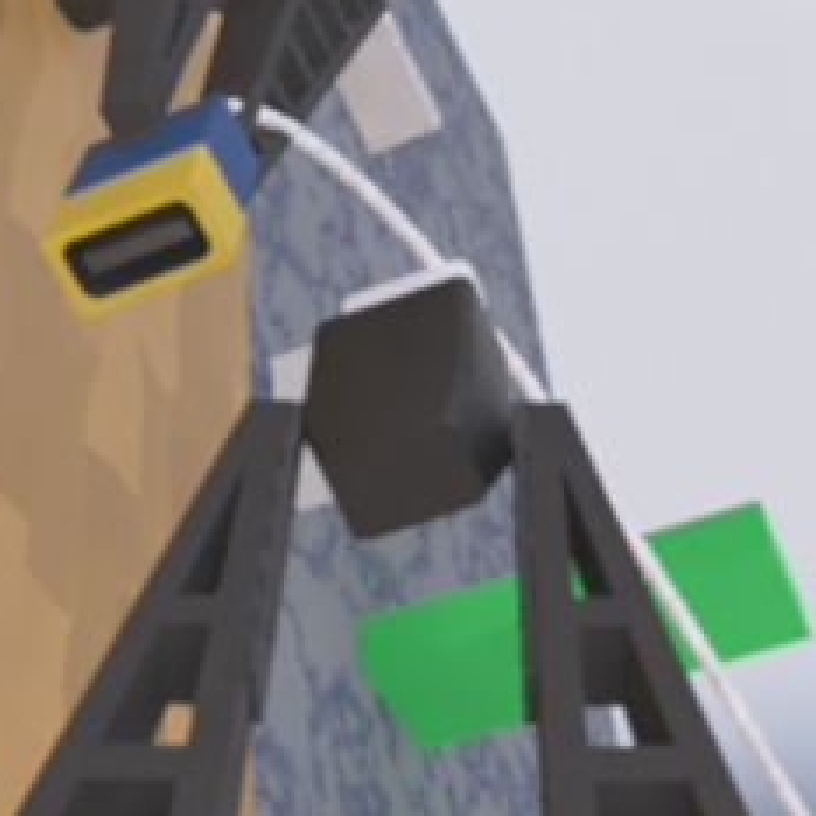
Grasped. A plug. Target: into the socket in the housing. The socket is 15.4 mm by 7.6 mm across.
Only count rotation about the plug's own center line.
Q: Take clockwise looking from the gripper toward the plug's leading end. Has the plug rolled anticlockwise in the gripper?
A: yes

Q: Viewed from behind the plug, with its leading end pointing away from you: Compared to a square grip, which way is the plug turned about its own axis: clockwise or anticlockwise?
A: anticlockwise

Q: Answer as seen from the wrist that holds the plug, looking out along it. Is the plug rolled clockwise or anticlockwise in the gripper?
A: anticlockwise
